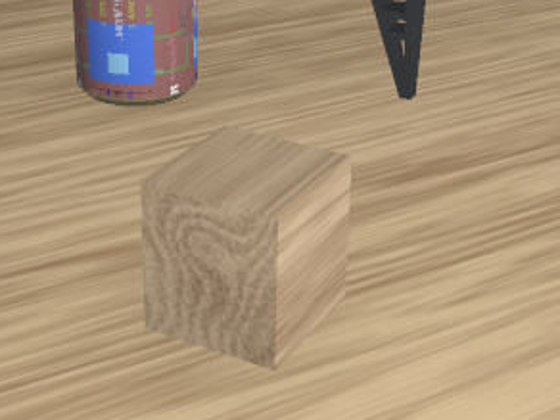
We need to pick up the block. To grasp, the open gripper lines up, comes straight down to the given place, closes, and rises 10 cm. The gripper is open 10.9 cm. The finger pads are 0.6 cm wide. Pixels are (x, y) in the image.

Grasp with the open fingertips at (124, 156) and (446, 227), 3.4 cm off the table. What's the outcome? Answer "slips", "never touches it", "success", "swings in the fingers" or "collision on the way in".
success
